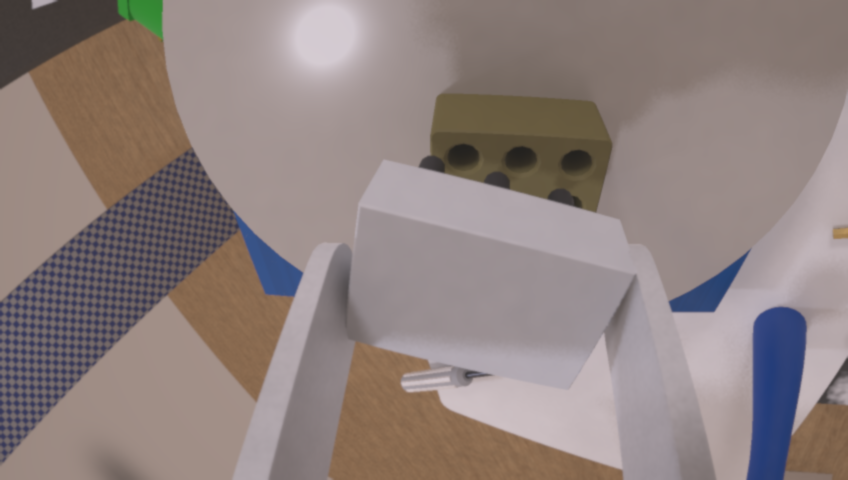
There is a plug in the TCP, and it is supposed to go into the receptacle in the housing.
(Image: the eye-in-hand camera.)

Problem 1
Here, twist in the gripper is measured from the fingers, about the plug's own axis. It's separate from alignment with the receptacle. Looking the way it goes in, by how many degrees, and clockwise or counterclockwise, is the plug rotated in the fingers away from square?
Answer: It's rotated 14° clockwise away from square.

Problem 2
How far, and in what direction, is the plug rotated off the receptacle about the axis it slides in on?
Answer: 11 degrees clockwise

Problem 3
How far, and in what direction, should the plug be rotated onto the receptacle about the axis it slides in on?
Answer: 11 degrees counterclockwise

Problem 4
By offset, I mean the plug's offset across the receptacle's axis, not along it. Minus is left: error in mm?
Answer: -6 mm

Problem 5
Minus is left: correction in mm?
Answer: 6 mm

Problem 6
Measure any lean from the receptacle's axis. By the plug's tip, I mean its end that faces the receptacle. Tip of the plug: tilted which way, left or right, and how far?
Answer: 3° to the right

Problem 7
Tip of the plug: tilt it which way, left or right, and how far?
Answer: 3° to the left

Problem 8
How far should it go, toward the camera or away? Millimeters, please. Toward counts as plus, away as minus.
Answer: -5 mm

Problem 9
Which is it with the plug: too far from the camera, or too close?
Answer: Too close to the camera, 5 mm.

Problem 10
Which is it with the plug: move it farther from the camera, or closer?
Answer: Move it farther from the camera, 5 mm.

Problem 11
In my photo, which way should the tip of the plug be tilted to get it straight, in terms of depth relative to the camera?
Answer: Toward the camera

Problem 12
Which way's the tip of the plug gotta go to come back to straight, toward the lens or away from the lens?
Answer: Toward

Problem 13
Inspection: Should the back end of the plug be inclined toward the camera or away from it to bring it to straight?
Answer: The back end should be inclined 10° away from the camera.
